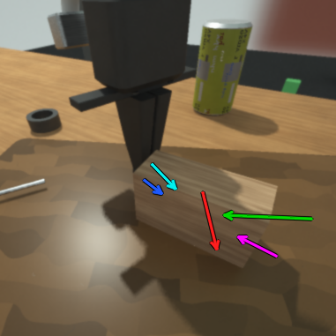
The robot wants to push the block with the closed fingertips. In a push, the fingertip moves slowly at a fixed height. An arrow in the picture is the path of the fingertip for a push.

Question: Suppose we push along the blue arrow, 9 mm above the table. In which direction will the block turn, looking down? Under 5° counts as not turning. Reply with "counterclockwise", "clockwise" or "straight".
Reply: straight
